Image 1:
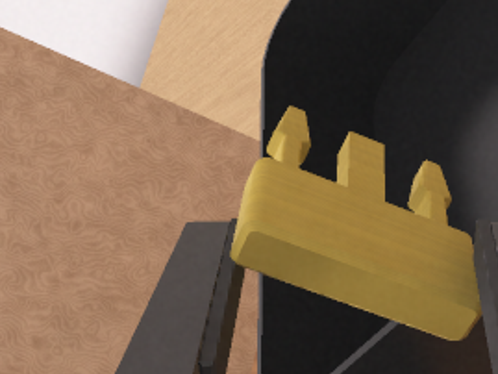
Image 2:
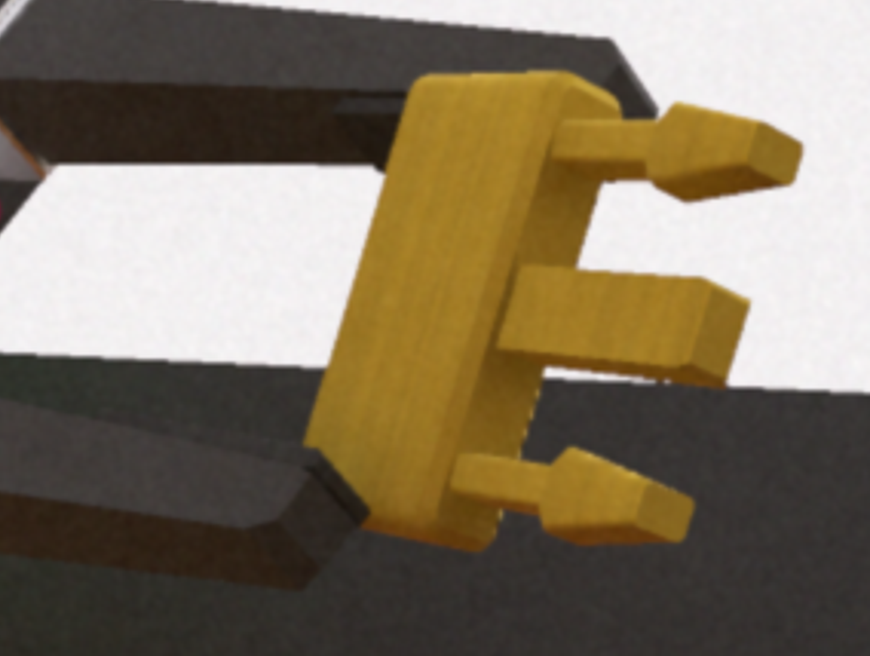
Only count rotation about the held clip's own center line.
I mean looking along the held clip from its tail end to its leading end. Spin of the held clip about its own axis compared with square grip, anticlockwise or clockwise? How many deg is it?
clockwise, 24°
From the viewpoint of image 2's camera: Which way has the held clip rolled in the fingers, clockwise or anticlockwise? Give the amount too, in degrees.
anticlockwise, 24°
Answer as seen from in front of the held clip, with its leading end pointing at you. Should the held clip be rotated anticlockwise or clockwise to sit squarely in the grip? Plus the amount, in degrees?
clockwise, 24°
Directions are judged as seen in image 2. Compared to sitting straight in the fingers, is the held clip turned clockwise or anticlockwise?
anticlockwise
